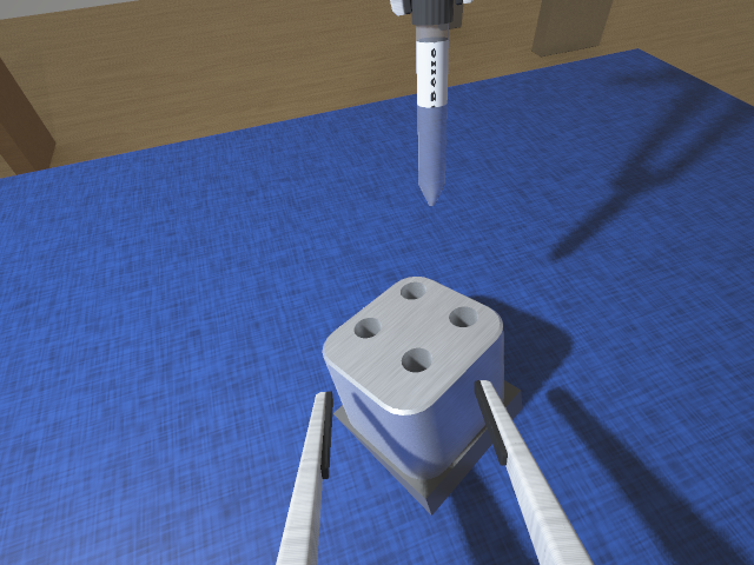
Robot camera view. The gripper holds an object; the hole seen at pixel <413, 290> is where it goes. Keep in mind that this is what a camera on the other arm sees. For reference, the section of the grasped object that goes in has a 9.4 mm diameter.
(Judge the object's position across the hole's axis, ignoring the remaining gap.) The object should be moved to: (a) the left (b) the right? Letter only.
a
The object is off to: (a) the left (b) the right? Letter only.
b
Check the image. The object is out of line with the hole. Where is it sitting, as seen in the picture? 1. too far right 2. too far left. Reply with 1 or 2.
1
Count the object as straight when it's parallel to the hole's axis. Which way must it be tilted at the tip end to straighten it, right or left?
right
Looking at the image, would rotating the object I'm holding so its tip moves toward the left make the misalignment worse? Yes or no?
Yes
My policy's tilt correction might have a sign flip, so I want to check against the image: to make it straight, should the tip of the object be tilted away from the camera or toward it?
The tip should be tilted away from the camera.
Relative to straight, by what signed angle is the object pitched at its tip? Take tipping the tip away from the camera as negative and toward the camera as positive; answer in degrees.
+2°
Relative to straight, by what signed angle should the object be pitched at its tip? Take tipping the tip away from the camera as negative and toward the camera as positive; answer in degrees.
-2°
